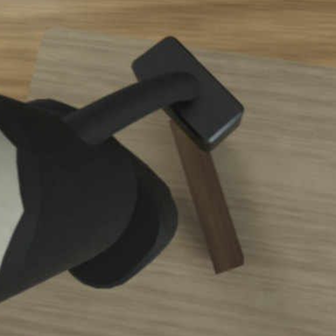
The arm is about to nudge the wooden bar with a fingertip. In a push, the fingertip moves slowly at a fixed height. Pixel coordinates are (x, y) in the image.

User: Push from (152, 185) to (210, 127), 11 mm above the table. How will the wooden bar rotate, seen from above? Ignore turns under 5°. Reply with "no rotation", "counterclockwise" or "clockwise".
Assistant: clockwise
